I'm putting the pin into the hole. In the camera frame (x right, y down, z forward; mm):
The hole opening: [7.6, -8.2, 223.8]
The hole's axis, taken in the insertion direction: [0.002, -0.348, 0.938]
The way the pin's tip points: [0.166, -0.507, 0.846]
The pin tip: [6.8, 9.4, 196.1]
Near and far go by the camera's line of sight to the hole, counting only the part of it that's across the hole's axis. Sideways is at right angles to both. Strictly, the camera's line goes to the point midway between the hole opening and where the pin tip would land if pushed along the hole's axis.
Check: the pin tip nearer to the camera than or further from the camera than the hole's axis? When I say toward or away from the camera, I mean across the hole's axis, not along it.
further
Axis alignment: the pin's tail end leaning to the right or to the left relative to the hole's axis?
left
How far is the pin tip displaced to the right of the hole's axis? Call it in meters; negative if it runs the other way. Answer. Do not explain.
-0.001
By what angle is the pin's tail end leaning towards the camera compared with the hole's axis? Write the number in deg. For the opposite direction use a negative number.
-10
